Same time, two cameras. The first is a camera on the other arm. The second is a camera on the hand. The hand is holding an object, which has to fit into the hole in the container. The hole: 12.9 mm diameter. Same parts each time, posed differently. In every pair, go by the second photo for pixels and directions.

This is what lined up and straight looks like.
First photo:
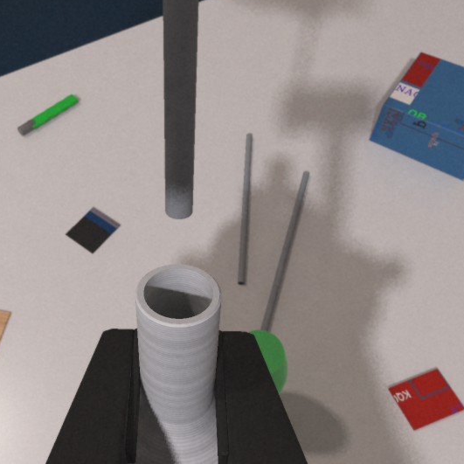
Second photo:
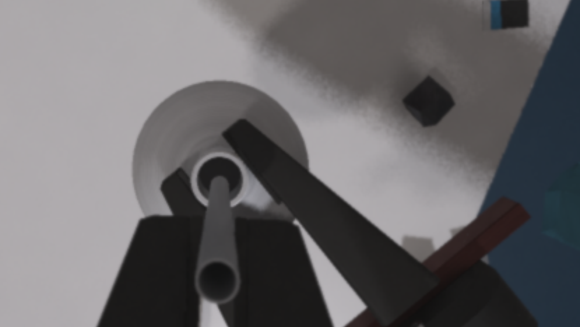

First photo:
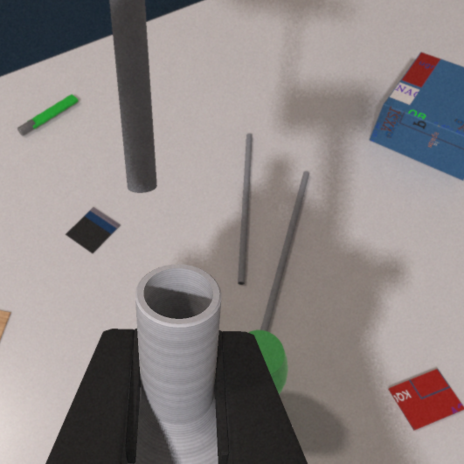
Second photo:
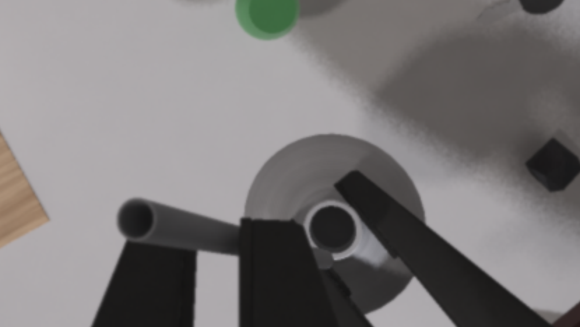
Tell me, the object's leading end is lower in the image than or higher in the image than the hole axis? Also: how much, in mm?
Lower, 6.3 mm
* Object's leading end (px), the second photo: (324, 259)
